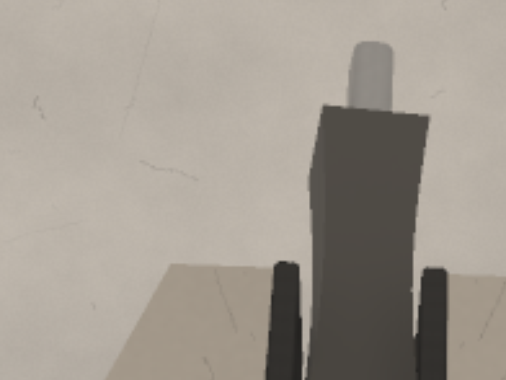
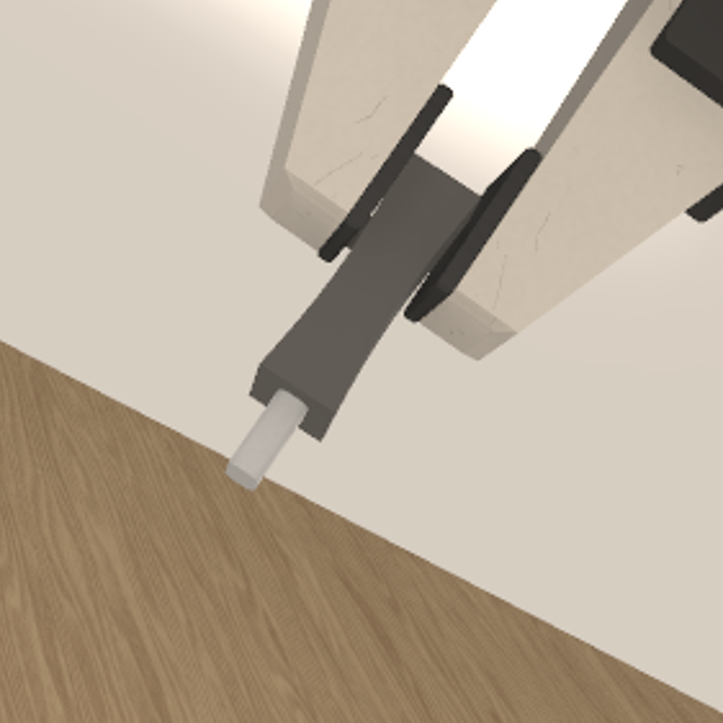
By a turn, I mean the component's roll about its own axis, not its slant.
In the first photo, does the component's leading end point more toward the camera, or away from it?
away
